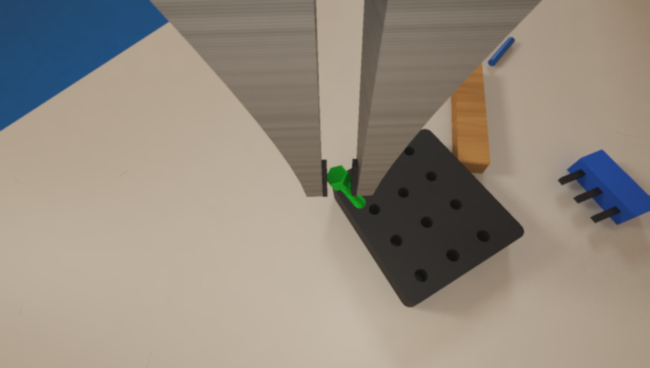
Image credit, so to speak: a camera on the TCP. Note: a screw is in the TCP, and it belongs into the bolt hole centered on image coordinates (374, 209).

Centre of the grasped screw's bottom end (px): [360, 203]
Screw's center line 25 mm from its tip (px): [337, 176]
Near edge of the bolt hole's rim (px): [374, 214]
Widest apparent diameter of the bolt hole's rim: 12 px
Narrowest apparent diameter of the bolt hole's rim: 11 px
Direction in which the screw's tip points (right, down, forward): [0.43, 0.44, 0.79]
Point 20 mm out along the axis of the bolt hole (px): [376, 193]
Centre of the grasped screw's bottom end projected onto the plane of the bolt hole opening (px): [360, 226]
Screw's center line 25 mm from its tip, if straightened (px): [360, 175]
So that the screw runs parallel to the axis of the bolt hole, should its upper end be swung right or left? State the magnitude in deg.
Right, 19 deg
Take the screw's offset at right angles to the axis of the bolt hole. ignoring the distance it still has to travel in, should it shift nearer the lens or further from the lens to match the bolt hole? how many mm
further from the lens, 9.7 mm
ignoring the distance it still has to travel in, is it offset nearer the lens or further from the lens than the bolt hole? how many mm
nearer the lens, 9.7 mm
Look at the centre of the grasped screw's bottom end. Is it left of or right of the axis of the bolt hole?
Left
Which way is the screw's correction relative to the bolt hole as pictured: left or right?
Right
